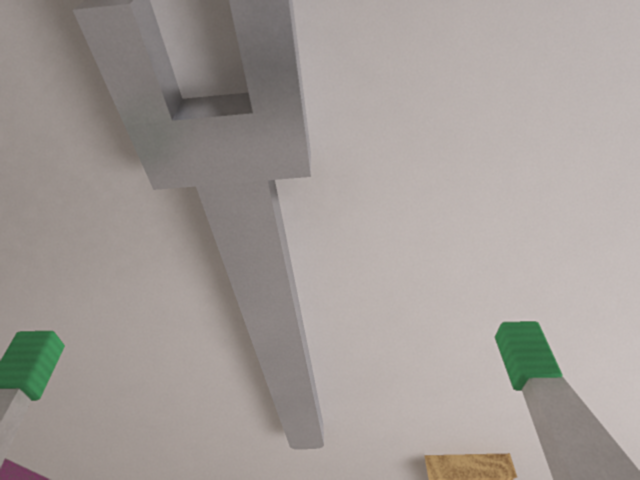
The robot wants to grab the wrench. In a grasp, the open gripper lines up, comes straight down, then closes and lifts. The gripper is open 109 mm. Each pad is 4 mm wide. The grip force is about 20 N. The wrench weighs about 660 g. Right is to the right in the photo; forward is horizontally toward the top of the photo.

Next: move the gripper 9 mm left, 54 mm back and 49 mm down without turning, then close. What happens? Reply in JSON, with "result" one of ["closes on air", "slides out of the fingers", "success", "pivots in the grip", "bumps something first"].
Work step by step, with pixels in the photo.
Open fingertips: (143, 308) and (402, 303)
Their height above the table: 8 mm
Way in: clear.
The fingers overlap it by 5 mm from their tips.
Width at the pads: 21 mm
Once gripped, the pads press on it about 5° from head-on.
Weight: about 660 g
Center of mass: (271, 305), 1 mm horizontally from the middle of where it's gripped
The pads can hold that.
Answer: {"result": "success"}

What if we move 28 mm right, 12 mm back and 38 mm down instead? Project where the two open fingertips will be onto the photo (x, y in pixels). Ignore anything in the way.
(208, 258) and (533, 252)

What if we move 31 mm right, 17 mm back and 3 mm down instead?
(199, 361) and (584, 353)

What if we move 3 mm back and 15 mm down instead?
(88, 296) and (476, 288)

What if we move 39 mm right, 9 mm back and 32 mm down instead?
(236, 267) and (577, 260)
